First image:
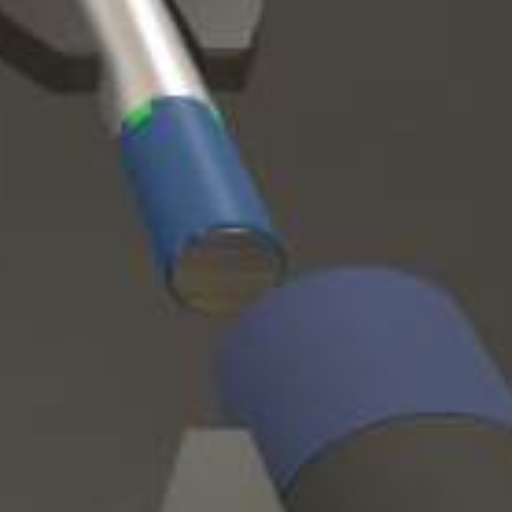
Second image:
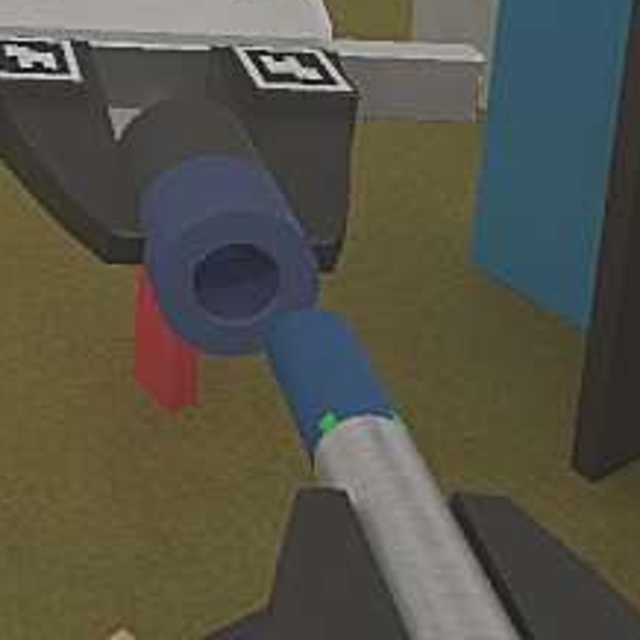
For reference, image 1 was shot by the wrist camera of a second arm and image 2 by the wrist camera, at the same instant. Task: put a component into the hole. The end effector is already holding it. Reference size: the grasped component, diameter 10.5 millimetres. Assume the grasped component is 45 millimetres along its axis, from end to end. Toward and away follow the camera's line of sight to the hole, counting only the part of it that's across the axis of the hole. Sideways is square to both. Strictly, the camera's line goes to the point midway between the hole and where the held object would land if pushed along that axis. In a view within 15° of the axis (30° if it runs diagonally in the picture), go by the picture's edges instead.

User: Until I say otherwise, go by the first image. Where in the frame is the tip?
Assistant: [227, 272]

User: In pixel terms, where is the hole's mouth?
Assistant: [341, 367]

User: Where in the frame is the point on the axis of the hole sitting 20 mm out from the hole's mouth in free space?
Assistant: [253, 187]

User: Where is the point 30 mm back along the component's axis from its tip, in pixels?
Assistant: [134, 54]

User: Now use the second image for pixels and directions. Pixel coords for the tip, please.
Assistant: [310, 344]

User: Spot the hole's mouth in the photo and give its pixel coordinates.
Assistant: [237, 285]

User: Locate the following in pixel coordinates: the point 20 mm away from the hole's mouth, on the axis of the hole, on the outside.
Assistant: [288, 402]

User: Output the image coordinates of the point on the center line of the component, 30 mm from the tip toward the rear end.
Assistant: [418, 570]

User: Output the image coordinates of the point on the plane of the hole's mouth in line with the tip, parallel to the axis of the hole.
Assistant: [282, 289]

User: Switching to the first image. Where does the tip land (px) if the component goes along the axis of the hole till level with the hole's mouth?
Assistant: [269, 370]

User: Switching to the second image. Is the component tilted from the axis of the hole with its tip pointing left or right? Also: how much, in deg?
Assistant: Right, 1 degree

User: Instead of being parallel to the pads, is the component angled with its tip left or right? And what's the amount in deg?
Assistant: Right, 1 degree

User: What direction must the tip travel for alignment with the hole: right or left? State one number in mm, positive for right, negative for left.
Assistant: -5.0

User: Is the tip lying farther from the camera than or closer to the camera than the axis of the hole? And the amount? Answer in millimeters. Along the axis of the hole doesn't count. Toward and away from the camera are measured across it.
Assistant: Farther, 3.0 mm

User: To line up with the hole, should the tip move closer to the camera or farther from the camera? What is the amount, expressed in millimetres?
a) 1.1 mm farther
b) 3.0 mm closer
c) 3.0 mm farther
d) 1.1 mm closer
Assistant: b

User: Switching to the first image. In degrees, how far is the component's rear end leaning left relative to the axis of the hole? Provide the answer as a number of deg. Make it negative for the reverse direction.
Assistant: 0
